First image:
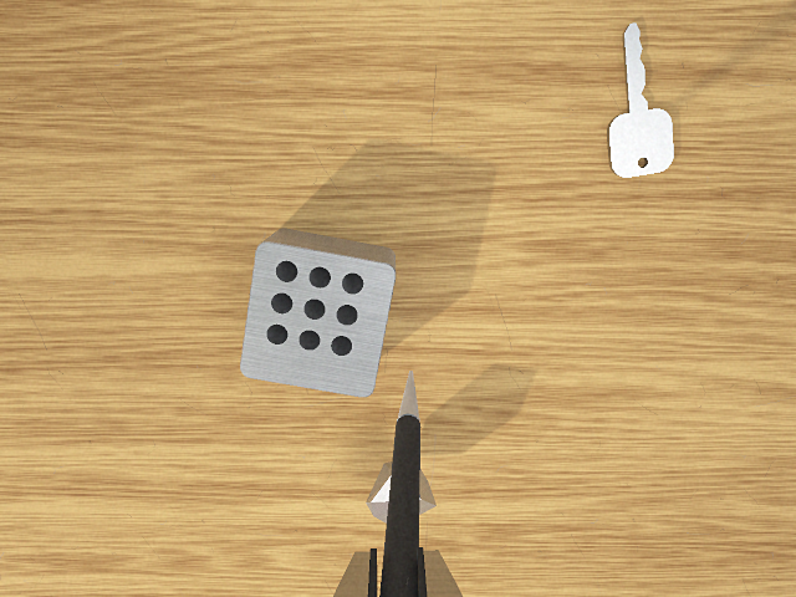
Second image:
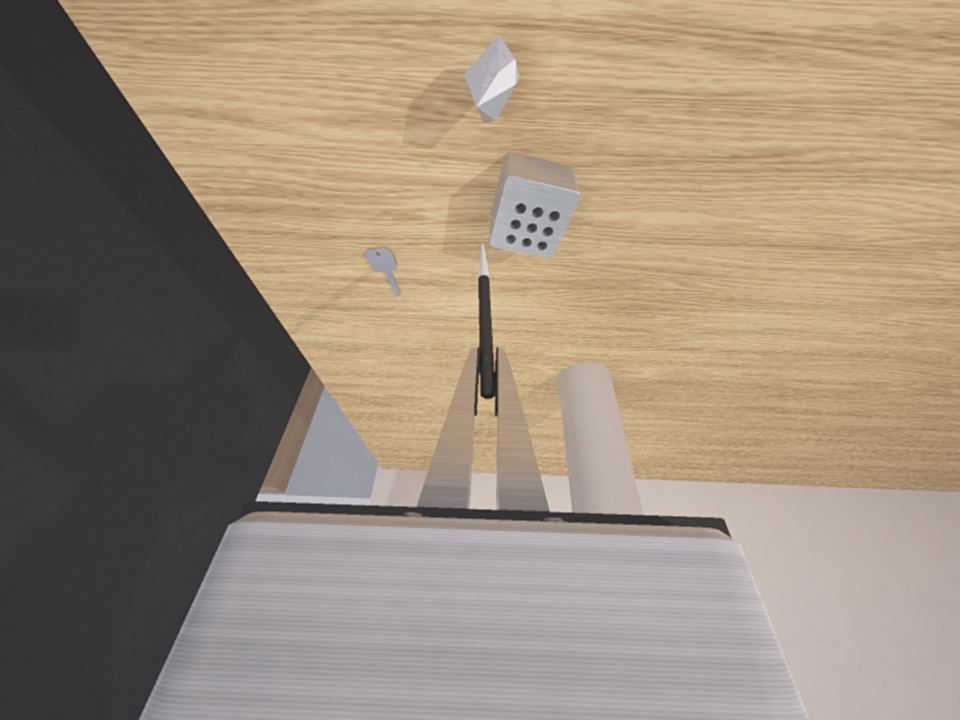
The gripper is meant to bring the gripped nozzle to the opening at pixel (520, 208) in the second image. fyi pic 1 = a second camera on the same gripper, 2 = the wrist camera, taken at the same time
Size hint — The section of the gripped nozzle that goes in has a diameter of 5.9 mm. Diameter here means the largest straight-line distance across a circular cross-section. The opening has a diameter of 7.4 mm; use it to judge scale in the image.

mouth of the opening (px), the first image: (341, 345)
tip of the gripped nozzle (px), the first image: (411, 372)
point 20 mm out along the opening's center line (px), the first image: (336, 365)
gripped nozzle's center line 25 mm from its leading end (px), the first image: (408, 411)
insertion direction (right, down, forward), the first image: [-0.01, -0.24, 0.97]
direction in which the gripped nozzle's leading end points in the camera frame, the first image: [0.04, -0.29, 0.96]
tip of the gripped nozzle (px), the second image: (482, 244)
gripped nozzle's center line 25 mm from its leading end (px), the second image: (483, 270)
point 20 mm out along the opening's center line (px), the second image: (521, 226)
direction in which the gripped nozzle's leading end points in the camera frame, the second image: [-0.02, -0.77, 0.63]
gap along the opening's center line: 0.035 m
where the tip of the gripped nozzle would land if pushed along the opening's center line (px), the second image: (484, 212)
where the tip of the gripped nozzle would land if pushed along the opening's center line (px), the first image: (407, 337)
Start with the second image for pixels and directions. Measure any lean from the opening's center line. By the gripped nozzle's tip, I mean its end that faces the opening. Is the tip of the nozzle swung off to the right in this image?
No.
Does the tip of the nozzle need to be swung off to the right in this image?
Yes.
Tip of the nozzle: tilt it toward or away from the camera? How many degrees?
Toward, 3°
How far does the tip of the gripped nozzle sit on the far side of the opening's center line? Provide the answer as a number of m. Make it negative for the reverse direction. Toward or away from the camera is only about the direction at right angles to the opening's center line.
0.001
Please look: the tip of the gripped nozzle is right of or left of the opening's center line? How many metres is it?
0.023 m left
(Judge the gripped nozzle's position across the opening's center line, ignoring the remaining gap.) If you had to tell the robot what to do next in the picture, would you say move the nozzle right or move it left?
I'd say move it right.
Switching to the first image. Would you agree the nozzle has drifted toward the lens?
Yes
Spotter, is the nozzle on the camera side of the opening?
Yes
